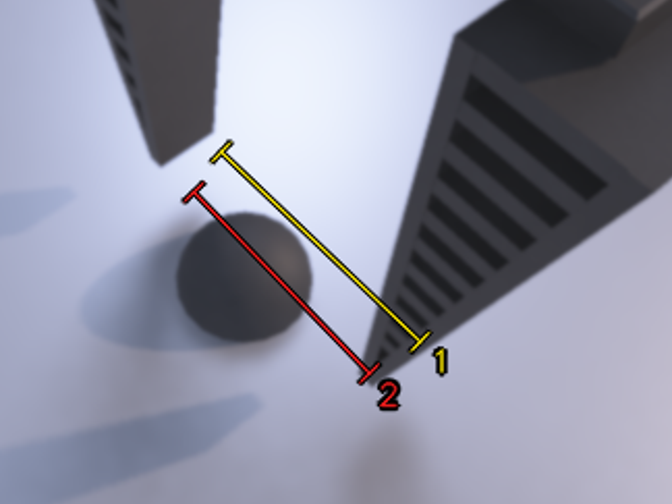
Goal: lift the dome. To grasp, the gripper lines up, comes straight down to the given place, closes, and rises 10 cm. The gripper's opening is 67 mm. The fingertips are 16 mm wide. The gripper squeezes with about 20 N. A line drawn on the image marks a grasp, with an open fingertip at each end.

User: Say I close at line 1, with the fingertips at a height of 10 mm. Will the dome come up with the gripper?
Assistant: No
